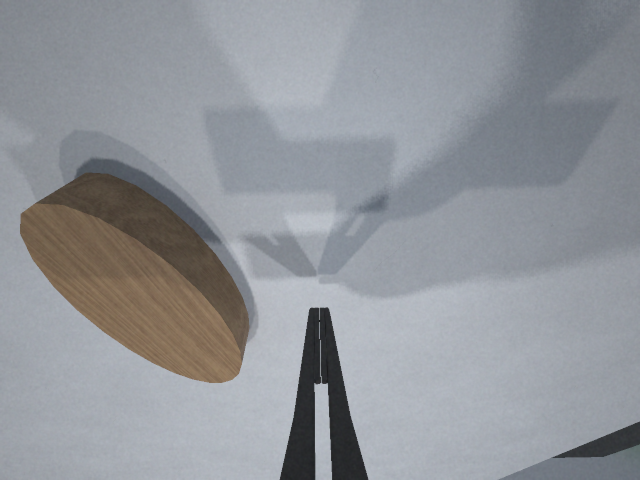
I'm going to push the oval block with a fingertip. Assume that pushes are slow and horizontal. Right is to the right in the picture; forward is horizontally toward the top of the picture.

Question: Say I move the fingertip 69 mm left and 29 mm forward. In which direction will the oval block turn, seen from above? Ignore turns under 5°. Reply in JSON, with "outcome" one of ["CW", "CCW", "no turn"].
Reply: {"outcome": "CCW"}

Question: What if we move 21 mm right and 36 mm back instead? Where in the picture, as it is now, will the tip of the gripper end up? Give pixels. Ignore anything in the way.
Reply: (357, 349)

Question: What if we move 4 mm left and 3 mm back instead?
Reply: (311, 314)
